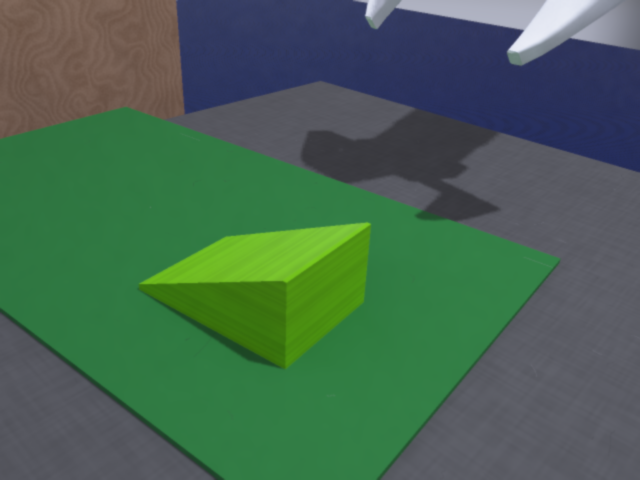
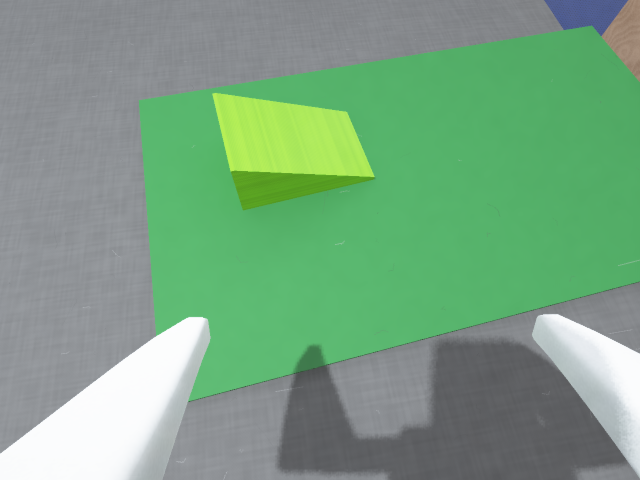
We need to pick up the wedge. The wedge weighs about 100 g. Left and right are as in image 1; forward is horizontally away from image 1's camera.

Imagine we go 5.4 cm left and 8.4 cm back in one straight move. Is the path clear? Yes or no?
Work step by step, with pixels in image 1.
Path of the gripper's tip: [434, 39] to [339, 75]
Height above the table: 9.9 cm to 9.9 cm
Nothing is in the way.
Answer: Yes
